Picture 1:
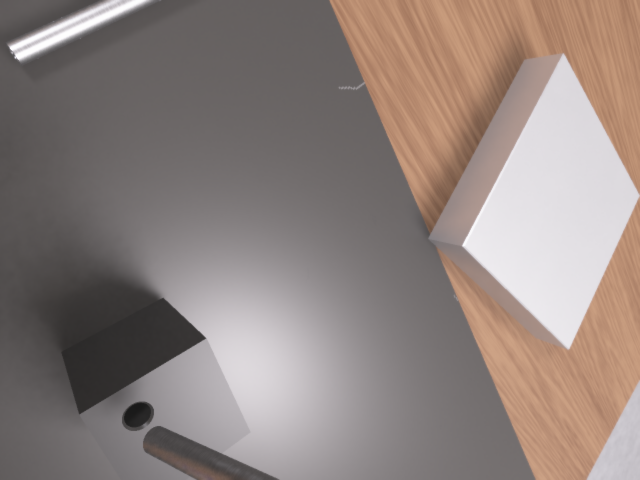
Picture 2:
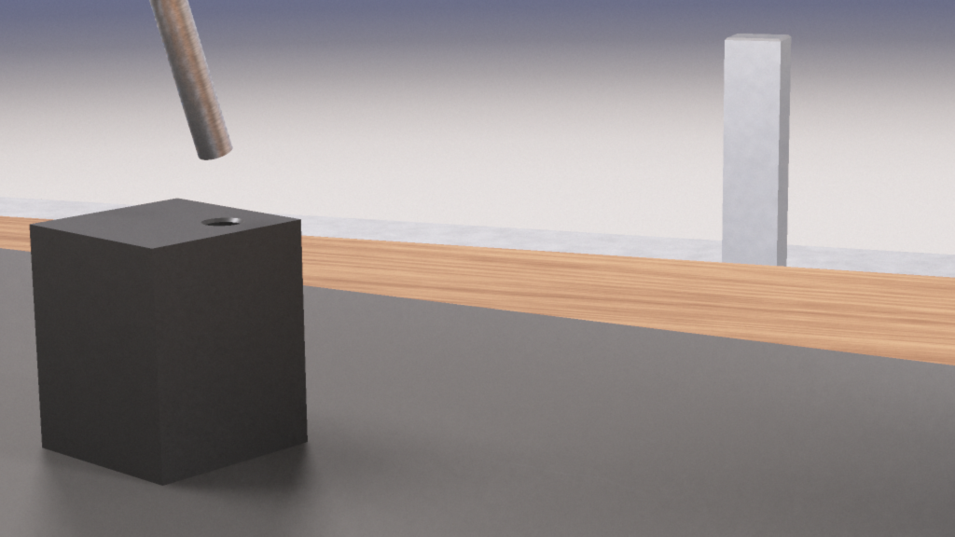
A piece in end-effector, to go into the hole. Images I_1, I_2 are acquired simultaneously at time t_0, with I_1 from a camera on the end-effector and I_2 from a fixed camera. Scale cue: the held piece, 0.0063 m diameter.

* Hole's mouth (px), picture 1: (138, 416)
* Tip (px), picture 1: (155, 440)
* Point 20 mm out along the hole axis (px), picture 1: (159, 459)
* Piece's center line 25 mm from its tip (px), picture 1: (224, 474)
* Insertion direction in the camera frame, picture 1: [-0.55, -0.16, 0.82]
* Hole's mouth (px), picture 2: (222, 221)
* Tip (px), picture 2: (215, 152)
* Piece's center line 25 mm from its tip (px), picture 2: (175, 21)
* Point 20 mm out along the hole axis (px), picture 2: (218, 110)
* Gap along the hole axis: 0.013 m
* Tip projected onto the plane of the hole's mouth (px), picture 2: (218, 222)
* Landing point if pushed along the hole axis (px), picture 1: (142, 414)
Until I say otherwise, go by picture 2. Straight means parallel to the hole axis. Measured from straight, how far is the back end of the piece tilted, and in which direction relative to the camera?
13.1°, toward the camera
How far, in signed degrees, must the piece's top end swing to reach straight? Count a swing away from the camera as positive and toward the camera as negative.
+13.1°
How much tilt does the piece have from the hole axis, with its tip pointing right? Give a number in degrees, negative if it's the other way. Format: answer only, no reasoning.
13.9
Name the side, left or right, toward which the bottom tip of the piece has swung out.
right
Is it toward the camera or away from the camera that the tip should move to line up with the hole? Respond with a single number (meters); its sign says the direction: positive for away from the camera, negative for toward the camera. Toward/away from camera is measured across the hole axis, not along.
0.000
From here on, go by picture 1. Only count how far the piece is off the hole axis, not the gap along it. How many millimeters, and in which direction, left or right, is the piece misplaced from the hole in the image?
1 mm, right
